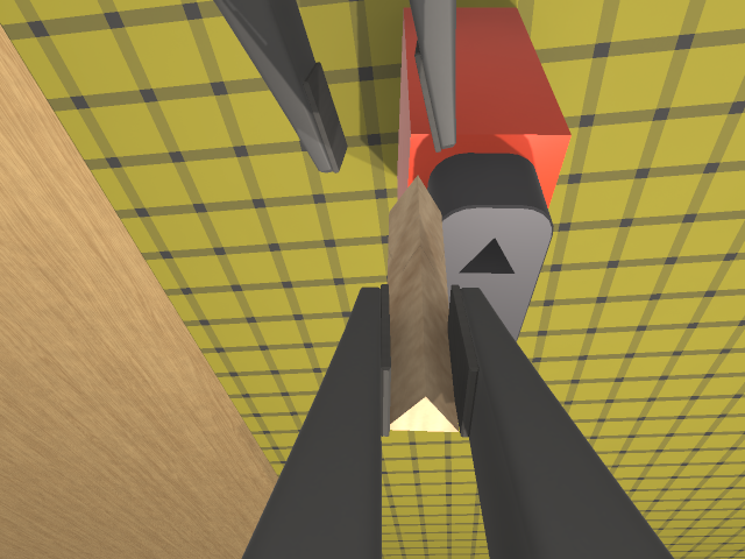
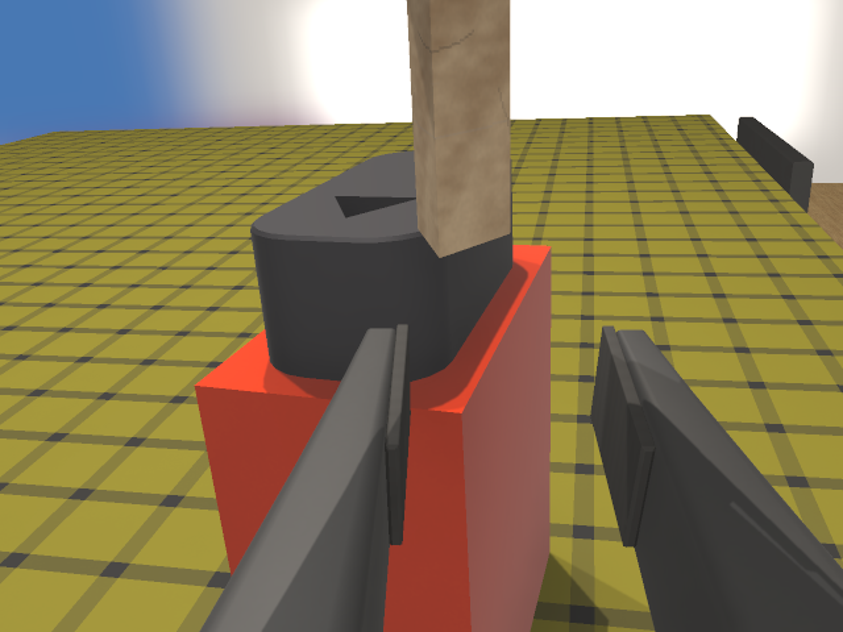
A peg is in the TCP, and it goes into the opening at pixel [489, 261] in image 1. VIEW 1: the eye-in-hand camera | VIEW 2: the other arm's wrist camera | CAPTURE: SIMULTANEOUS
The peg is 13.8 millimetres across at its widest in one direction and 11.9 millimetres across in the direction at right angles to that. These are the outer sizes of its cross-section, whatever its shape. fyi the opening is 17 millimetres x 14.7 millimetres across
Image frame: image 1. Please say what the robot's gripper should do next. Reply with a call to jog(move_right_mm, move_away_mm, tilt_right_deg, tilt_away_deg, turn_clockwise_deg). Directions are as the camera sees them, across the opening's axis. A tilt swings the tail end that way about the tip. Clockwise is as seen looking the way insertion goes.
jog(17.6, 28.0, 1, 1, 0)
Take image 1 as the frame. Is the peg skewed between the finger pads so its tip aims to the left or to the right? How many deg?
right, 2°
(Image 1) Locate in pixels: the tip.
(416, 200)
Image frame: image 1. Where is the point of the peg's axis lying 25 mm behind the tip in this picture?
(418, 269)
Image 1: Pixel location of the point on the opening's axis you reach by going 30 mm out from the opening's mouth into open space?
(504, 346)
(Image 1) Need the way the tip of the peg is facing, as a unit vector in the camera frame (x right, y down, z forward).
[0.04, -0.73, 0.69]
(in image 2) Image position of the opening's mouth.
(367, 203)
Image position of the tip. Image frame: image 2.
(455, 239)
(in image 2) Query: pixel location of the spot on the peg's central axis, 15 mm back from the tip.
(452, 131)
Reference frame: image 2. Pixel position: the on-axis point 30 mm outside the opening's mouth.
(351, 21)
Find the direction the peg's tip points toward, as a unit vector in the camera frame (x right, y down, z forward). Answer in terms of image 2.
[0.04, 0.91, 0.40]
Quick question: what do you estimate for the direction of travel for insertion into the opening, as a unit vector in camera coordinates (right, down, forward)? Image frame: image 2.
[0.05, 0.92, 0.38]
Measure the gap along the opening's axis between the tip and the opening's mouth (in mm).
1.3 mm
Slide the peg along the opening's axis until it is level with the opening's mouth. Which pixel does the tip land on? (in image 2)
(456, 248)
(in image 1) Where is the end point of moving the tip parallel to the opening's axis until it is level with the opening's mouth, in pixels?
(415, 197)
